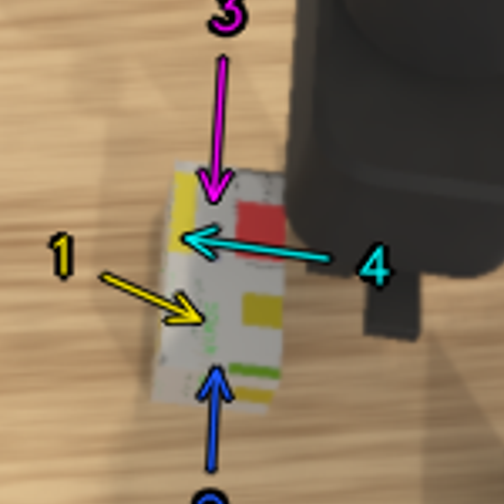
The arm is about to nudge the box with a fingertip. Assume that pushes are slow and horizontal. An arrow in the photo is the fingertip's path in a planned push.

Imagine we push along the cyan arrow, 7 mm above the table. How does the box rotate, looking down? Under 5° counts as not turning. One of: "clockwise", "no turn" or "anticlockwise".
anticlockwise
